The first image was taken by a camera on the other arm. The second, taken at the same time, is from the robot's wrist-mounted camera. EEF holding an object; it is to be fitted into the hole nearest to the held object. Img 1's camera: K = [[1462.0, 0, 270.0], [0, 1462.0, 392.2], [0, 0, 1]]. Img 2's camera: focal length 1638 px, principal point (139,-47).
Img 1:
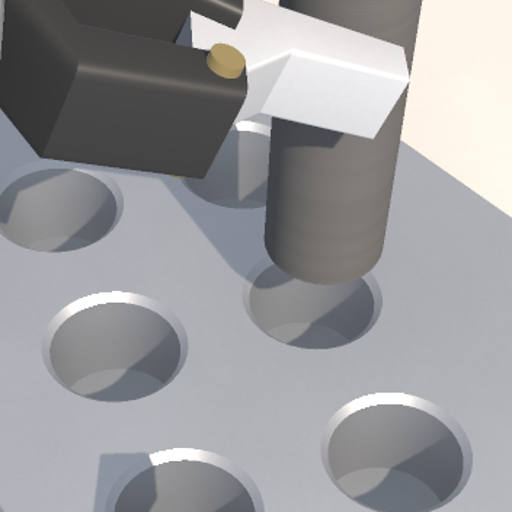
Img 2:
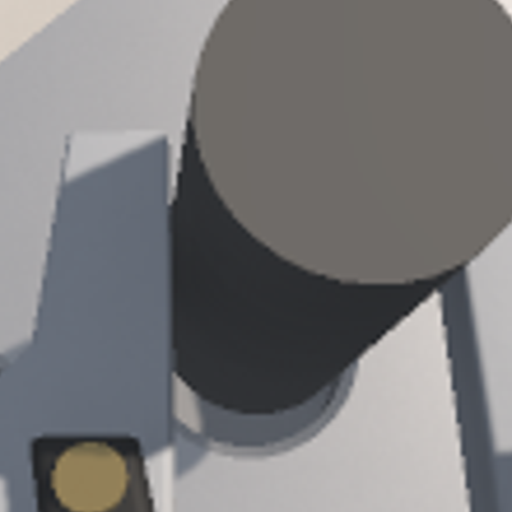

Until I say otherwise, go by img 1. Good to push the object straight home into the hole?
Not yet. Swing the object's back end 2° away from the camera, pivoting on its bottom. Shift the object 0.8 mm left. Then push it straight in.
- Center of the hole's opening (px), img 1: (312,296)
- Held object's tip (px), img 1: (323,240)
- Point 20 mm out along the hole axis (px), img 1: (321,212)
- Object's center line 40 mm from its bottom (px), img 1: (344,50)
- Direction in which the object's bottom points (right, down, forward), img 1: [-0.05, 0.60, 0.80]
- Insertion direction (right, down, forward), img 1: [-0.05, 0.63, 0.77]
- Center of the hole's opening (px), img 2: (246,340)
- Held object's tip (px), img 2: (254,312)
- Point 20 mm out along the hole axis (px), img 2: (255,310)
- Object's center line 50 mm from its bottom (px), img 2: (313,206)
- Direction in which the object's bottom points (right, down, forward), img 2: [-0.02, 0.35, 0.93]
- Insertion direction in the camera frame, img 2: [0.02, 0.36, 0.93]
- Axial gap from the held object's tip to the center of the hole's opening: 14.0 mm
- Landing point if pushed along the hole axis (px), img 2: (248,332)
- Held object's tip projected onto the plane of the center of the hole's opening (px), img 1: (317,297)
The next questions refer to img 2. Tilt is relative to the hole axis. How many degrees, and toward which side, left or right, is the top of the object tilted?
2 degrees, right
